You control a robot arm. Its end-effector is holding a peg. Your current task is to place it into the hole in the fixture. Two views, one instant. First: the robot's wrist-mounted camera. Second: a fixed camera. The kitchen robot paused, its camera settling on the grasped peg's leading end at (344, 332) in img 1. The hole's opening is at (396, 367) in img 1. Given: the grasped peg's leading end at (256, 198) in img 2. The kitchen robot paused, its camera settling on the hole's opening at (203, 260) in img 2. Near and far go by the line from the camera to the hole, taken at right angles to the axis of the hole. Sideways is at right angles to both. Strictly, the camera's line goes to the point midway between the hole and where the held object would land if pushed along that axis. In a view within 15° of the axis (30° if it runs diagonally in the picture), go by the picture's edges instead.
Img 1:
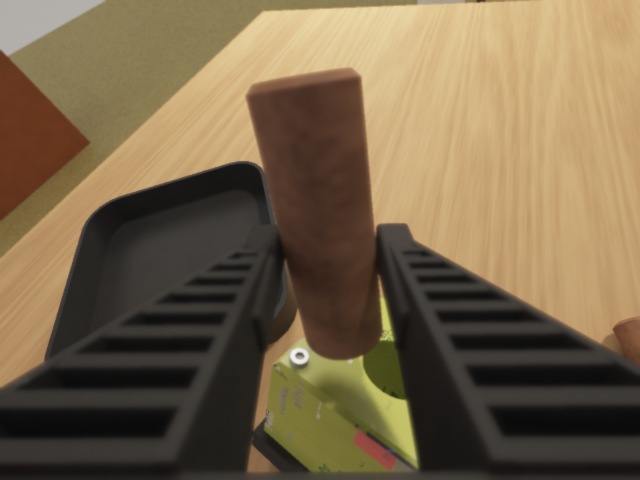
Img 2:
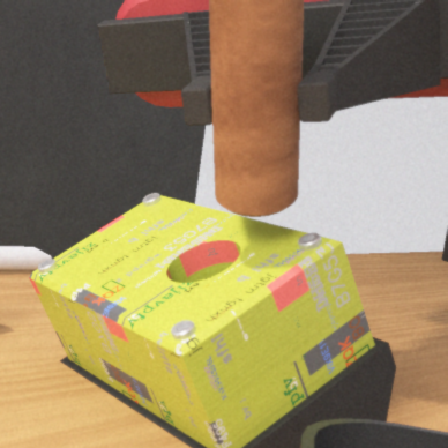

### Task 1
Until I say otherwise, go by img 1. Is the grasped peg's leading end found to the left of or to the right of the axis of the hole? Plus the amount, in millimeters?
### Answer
17.1 mm left
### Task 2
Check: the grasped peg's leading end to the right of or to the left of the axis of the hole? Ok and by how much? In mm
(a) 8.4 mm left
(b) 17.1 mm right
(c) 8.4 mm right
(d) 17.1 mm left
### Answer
d
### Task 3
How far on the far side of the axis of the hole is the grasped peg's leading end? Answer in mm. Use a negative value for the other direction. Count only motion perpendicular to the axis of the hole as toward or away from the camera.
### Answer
-10.3
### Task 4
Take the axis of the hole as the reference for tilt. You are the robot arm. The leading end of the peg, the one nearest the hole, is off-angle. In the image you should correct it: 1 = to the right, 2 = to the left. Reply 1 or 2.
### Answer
2
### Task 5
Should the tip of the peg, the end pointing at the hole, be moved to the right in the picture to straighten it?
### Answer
No
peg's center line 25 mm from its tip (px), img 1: (331, 254)
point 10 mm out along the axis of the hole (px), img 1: (405, 344)
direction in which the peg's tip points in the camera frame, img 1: [0.15, 0.88, 0.45]
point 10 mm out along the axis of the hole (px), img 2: (191, 230)
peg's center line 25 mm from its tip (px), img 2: (256, 110)
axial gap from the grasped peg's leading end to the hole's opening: 14.8 mm
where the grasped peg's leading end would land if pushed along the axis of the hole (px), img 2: (273, 246)
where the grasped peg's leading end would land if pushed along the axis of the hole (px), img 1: (334, 368)
